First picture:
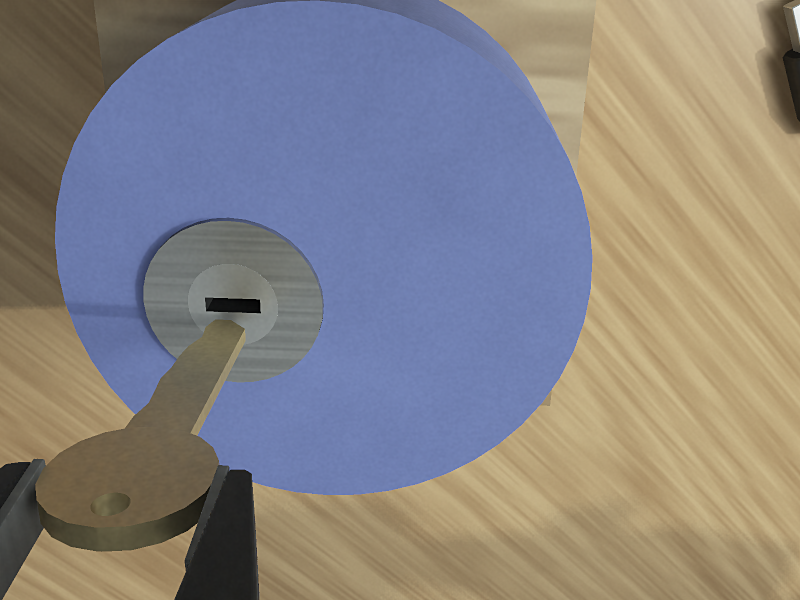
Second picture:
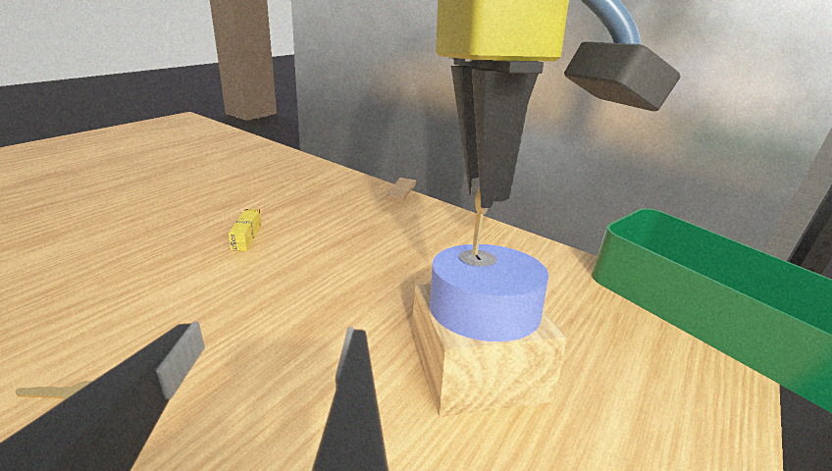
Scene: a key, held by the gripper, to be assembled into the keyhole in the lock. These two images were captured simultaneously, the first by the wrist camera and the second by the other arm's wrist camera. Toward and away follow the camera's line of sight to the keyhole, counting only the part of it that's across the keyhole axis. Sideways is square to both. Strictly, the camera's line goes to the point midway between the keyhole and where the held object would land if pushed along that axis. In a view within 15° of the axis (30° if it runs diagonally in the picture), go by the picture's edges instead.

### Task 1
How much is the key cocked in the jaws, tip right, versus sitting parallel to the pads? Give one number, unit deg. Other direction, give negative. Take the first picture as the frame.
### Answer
1

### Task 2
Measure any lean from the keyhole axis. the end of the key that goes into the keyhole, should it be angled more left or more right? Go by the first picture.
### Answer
left

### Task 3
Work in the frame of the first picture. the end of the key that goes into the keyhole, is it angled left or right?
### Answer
right

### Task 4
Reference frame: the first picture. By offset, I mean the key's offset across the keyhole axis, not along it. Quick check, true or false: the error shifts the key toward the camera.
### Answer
False

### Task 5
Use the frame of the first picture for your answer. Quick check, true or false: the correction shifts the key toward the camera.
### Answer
True

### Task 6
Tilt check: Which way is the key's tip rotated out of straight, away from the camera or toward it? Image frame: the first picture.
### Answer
The tip is rotated 2° away from the camera.

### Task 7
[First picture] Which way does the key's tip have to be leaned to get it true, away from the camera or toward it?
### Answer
Toward
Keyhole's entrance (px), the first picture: (233, 305)
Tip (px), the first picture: (223, 325)
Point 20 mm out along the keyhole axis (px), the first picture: (201, 370)
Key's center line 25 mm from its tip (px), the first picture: (177, 404)
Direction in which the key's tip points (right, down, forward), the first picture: [0.05, -0.38, 0.92]
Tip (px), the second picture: (473, 255)
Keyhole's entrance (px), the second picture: (477, 257)
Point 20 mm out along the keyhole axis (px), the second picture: (480, 232)
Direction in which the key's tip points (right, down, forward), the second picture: [-0.09, 0.93, 0.36]
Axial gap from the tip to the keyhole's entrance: 1.6 mm
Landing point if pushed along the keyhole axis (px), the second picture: (473, 256)
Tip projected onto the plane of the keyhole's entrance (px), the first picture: (225, 320)

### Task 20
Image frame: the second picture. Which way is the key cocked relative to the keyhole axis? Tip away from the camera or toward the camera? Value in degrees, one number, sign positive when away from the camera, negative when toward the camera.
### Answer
-2

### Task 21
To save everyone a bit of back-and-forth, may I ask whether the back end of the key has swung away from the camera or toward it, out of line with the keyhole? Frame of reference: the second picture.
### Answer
Away

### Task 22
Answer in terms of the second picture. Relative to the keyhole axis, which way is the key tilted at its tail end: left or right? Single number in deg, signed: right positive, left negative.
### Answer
3
